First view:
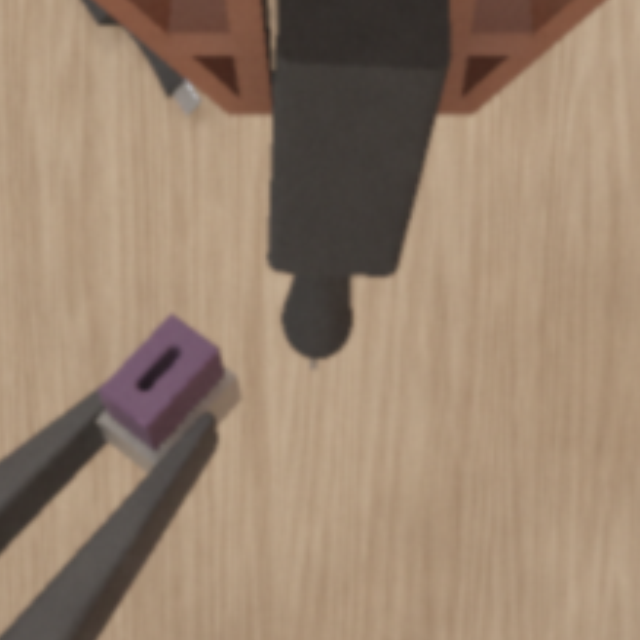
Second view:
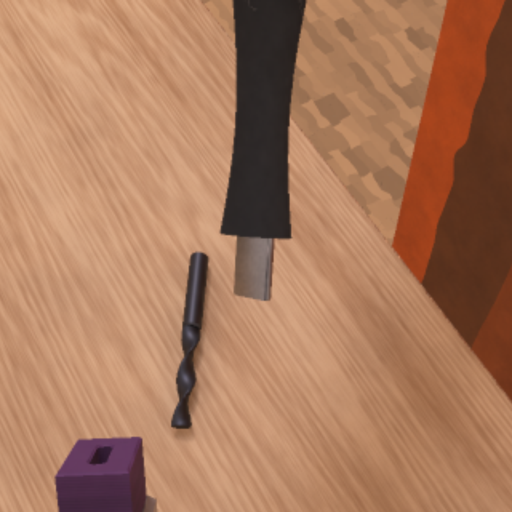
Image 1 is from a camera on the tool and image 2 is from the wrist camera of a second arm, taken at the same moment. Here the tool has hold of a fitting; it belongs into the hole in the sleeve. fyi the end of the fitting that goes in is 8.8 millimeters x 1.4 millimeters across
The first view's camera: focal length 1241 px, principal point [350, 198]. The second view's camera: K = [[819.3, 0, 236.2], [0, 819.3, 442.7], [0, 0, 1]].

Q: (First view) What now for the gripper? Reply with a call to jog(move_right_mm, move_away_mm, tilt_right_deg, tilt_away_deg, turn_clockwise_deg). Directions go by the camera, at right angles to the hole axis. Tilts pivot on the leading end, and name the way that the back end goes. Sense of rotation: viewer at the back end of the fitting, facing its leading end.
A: jog(-24.9, 12.1, -4, 4, 38)

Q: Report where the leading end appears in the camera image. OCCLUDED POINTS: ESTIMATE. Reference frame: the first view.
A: [313, 344]

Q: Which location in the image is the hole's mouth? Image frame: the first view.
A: [159, 368]

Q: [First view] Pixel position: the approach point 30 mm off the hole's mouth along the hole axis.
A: [132, 282]

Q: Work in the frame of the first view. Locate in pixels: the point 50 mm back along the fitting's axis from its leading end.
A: [335, 178]

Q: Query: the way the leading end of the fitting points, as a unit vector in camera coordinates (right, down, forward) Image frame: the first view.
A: [-0.08, 0.49, 0.87]

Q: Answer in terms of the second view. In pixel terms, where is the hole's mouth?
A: [101, 453]

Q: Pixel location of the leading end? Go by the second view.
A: [251, 297]

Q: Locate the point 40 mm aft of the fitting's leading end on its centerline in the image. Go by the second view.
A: [267, 31]

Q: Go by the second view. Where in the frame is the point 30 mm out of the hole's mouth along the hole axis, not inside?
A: [83, 263]

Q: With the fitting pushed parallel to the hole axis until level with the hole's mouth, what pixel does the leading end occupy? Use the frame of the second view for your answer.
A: [256, 428]

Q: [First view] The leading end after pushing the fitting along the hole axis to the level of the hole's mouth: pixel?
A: [317, 403]
